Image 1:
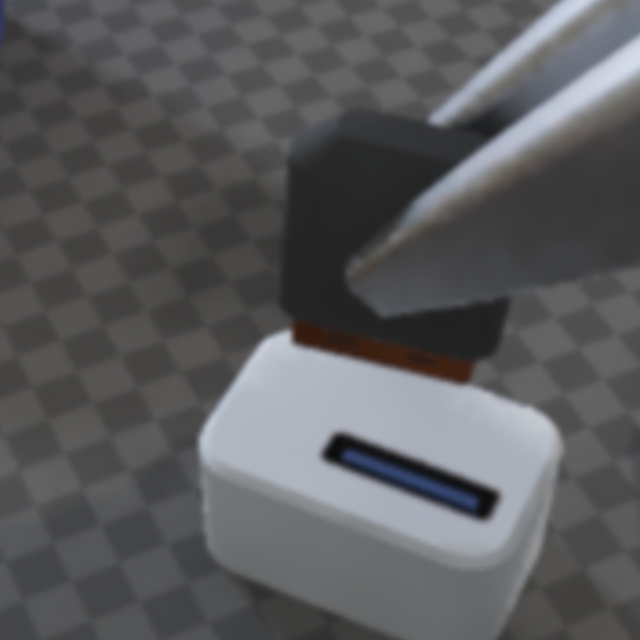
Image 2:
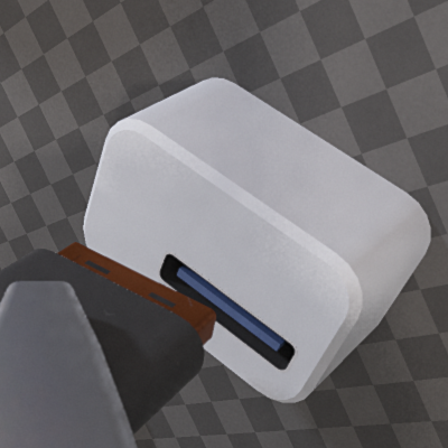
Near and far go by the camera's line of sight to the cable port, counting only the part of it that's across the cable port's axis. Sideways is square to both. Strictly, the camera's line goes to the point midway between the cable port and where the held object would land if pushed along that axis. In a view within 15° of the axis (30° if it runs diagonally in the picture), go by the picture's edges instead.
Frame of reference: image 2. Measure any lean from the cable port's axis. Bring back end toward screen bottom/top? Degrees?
Toward screen top, 2°
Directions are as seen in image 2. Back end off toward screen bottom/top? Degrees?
Toward screen bottom, 2°
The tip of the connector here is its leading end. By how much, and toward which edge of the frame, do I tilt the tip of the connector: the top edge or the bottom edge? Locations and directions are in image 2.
2° toward the bottom edge
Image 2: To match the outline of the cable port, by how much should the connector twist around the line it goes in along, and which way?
Clockwise, 11°.
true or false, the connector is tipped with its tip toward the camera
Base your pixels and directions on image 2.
false
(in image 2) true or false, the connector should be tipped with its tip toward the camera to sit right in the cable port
true
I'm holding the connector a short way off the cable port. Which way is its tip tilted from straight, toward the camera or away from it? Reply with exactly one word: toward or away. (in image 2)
away
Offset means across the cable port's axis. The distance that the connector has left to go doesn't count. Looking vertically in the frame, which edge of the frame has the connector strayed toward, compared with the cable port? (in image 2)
The top edge
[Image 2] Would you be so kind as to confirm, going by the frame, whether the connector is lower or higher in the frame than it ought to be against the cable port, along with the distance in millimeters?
Higher, 11.7 mm
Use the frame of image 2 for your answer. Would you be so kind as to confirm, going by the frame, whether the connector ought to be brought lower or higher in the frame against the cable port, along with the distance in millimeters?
Lower, 11.7 mm
